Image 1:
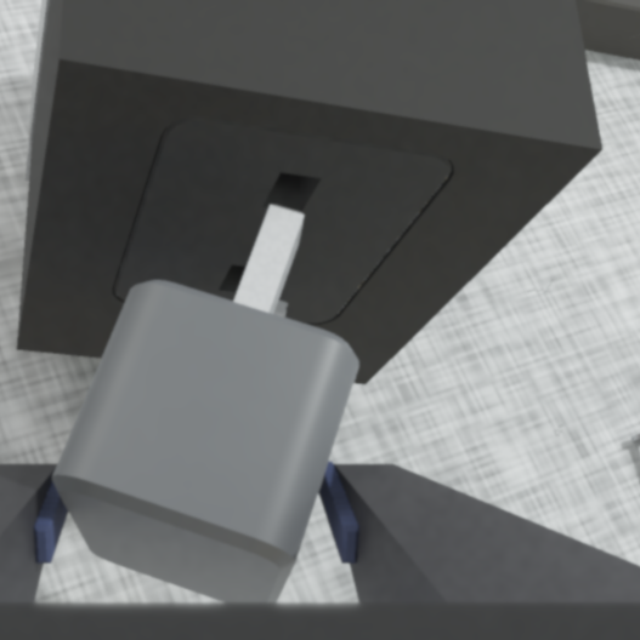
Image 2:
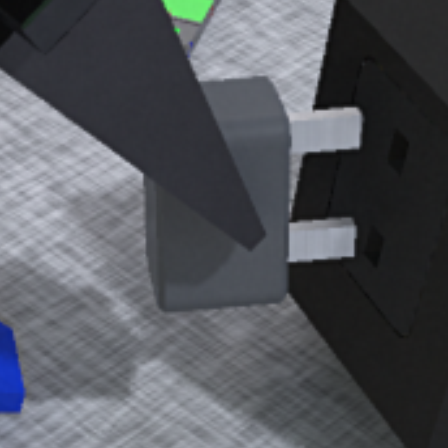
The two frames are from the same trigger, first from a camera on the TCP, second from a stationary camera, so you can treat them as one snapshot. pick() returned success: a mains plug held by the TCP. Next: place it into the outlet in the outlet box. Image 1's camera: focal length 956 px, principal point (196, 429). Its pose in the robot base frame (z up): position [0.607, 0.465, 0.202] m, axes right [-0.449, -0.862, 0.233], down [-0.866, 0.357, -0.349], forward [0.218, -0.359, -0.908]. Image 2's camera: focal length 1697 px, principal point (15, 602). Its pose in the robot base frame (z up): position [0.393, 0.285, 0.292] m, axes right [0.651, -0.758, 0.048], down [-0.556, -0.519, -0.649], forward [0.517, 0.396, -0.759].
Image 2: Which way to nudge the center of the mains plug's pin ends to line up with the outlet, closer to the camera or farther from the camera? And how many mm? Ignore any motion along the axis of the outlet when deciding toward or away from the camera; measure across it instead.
farther, 3.6 mm
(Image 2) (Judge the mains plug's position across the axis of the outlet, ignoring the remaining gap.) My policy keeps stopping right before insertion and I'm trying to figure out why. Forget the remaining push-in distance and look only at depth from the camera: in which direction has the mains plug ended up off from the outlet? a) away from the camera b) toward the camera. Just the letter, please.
b
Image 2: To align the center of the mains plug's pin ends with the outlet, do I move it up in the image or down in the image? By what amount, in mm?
down, 4.3 mm
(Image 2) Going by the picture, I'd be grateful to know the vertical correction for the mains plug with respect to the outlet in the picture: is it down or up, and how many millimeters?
Down, 4.3 mm
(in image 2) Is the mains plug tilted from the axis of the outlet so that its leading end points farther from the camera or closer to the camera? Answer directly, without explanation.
closer
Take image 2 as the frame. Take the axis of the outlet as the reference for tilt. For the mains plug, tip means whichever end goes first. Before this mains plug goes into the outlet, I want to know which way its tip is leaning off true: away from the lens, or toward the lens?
Toward the lens
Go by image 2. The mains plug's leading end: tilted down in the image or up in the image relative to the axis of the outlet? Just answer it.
down
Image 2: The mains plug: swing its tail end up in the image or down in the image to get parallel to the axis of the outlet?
down
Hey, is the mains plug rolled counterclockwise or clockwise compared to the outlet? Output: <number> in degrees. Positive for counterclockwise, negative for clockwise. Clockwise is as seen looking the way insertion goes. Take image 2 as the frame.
13
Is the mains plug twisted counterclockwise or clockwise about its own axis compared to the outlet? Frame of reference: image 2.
counterclockwise
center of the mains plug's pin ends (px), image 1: (278, 267)
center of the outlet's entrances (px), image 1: (264, 239)
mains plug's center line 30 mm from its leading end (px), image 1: (200, 482)
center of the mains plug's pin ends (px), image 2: (357, 182)
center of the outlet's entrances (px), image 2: (385, 200)
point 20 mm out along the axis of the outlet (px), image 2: (294, 220)
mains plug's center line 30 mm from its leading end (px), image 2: (200, 197)
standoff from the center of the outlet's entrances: 7.5 mm
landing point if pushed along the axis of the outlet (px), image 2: (391, 175)
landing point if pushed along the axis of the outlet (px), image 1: (277, 216)
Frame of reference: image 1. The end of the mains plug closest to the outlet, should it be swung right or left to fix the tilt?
It should be swung left.
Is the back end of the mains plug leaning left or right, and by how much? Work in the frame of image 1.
Left, 20°
